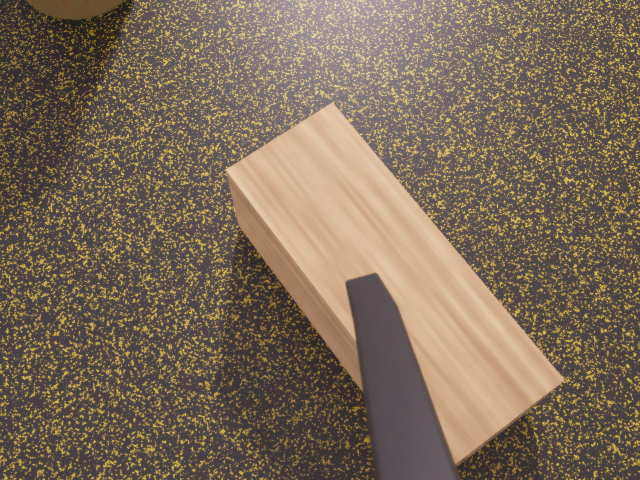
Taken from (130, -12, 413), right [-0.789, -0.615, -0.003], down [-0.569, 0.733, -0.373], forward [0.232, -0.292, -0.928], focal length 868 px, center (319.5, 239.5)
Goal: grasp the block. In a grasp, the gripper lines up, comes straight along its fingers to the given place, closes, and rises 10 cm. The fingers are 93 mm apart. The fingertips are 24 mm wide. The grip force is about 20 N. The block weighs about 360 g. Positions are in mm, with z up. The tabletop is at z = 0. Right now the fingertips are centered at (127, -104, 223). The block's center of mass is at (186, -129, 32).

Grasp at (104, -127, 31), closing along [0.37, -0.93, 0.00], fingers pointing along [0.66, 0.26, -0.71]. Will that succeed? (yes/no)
no
